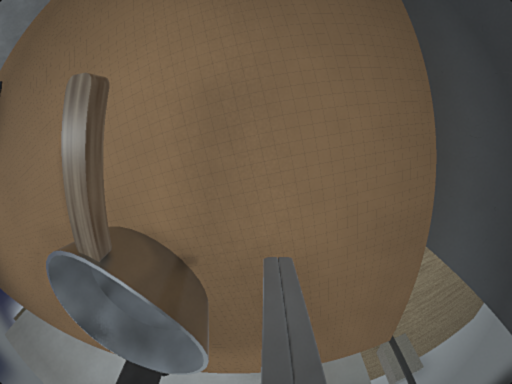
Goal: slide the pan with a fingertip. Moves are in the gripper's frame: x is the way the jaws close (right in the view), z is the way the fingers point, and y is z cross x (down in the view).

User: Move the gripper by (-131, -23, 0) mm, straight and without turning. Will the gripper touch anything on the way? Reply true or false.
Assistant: true

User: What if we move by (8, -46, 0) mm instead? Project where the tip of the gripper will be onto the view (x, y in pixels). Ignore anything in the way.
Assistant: (300, 170)
